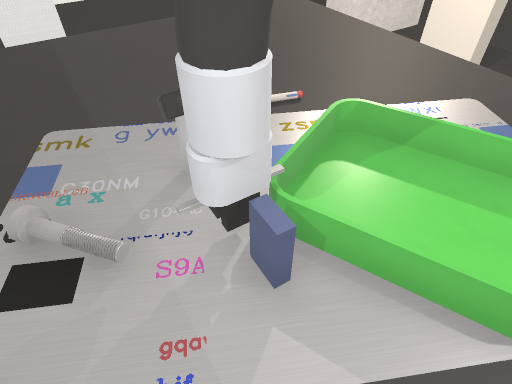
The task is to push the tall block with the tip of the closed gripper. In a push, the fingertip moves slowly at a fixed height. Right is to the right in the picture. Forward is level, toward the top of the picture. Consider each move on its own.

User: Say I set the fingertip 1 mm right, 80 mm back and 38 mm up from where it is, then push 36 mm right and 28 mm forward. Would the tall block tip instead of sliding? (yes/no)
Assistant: yes

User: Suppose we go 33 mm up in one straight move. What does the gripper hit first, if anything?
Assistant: Nothing

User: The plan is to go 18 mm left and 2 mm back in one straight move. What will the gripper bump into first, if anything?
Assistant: Nothing

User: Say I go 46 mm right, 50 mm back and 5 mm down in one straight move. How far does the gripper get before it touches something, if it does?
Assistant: About 16 mm
